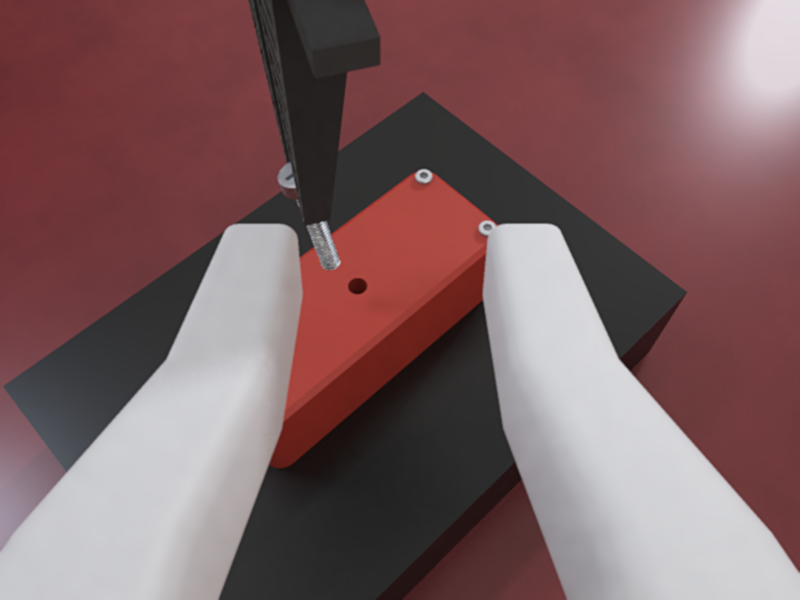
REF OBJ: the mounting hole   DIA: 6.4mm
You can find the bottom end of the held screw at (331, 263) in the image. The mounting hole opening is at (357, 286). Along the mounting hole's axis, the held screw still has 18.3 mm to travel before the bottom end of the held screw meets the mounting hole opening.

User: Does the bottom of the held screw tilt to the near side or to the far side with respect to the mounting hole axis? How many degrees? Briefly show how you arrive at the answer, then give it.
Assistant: If it were straight, the held screw would be seen about 33° from end-on
It's seen about 44° from end-on
Its back end leans 44 - 33 = 11° to the far side, so its bottom points to the near side
Answer: Near side, 11°
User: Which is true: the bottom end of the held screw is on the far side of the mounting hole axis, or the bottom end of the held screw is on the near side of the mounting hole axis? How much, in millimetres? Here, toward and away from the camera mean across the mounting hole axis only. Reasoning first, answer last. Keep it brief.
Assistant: Bottom at (331, 263), mounting hole at (357, 286)
Gap along the axis ≈ 18.3 mm
Pushed straight in, it lands at (335, 294)
Its miss has a component of 5.6 px to the near side
Scale that way ≈ 2.61 px/mm
Offset = 5.6 / 2.61 = 2.1 mm
Answer: Near side, 2.1 mm
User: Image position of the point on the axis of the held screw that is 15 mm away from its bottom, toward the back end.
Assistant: (318, 230)
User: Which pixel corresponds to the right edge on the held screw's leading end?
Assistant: (340, 261)
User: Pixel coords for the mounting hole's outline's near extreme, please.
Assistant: (358, 294)
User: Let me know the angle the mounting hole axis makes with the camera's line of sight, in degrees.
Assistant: 31°
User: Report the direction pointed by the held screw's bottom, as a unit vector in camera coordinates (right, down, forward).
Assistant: [0.18, 0.62, 0.76]
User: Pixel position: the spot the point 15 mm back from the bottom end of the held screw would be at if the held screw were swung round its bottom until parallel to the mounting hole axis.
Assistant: (327, 235)
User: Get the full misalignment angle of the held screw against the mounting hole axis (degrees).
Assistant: 13°
